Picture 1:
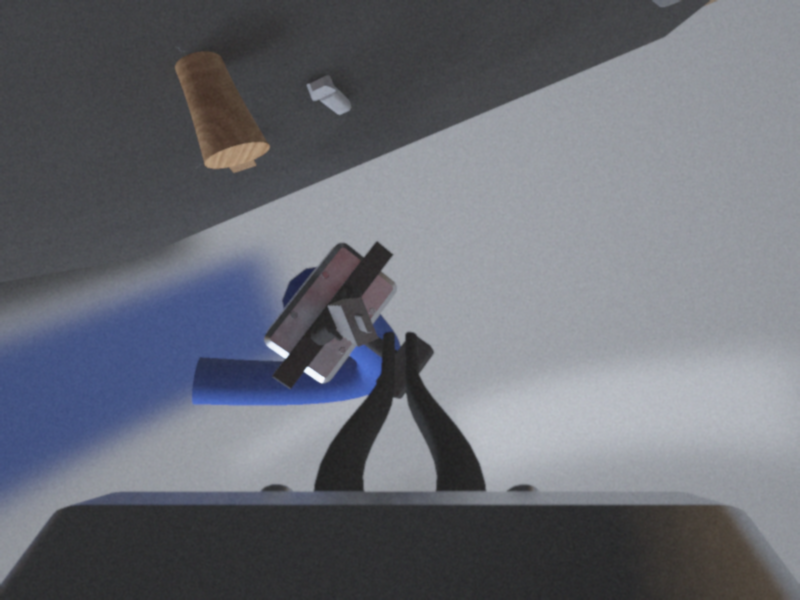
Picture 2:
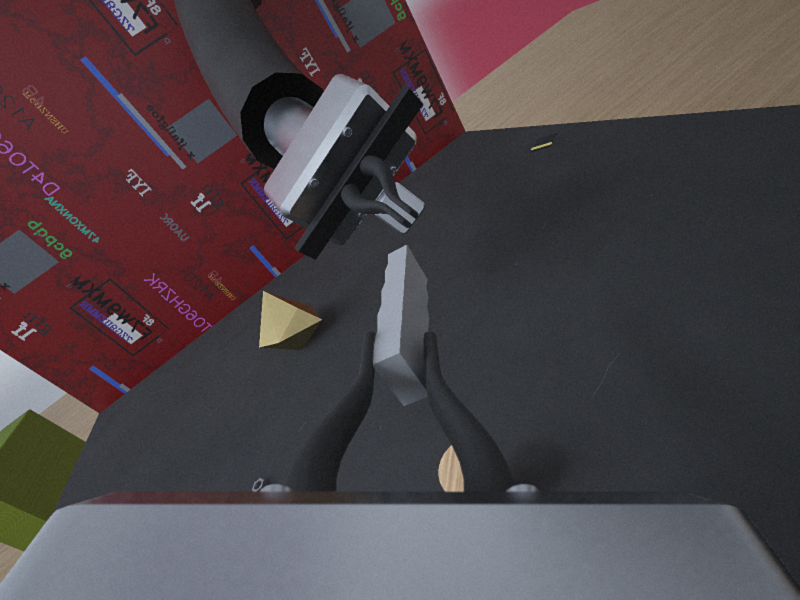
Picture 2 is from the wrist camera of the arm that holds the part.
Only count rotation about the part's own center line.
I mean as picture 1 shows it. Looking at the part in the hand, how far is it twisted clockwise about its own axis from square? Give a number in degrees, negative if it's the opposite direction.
30
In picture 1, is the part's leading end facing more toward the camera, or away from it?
Toward
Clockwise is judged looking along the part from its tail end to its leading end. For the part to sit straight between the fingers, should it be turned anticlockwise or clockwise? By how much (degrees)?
30° clockwise
